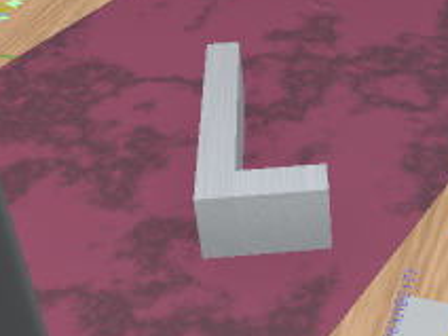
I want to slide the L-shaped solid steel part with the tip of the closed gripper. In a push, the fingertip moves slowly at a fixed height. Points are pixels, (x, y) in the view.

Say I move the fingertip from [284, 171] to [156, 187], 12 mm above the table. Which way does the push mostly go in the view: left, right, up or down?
left

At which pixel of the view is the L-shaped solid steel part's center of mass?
[236, 155]

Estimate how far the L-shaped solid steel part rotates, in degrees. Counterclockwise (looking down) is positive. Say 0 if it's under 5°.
-23
